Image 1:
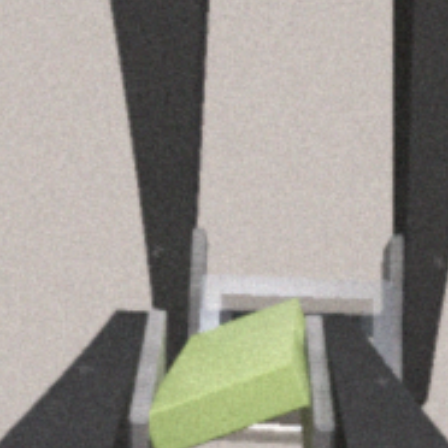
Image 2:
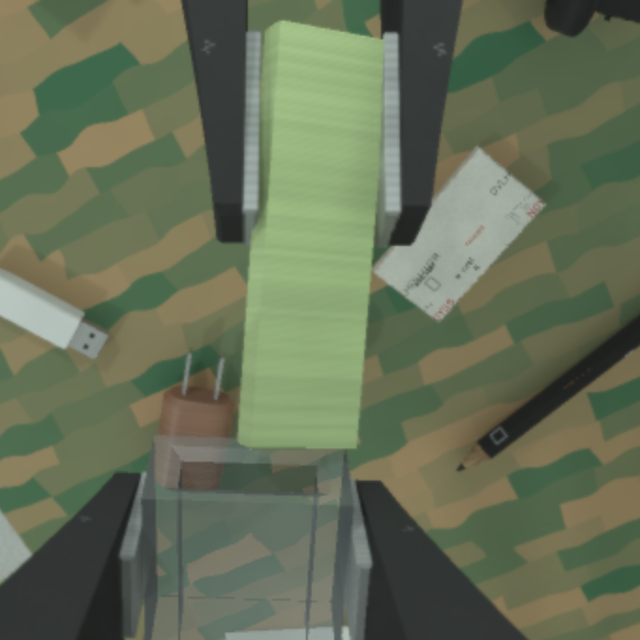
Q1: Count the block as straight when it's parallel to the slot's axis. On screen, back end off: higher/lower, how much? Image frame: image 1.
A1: Lower, 22°
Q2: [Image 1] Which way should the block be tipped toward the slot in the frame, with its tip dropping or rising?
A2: dropping
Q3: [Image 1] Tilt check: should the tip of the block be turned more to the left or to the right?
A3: left
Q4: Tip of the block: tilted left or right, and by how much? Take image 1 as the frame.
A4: Right by 3°
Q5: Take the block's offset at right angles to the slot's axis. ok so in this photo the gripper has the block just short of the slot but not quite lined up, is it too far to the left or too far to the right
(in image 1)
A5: too far to the left
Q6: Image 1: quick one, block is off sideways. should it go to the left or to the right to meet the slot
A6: to the right
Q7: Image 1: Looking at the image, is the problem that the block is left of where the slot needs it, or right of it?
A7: It's left of it.
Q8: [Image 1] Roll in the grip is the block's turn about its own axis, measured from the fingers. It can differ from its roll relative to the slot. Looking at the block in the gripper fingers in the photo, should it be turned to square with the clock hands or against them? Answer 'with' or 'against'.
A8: with
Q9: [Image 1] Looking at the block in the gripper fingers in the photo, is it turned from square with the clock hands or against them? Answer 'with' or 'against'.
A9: against
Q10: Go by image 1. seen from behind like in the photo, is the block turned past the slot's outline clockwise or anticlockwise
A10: anticlockwise
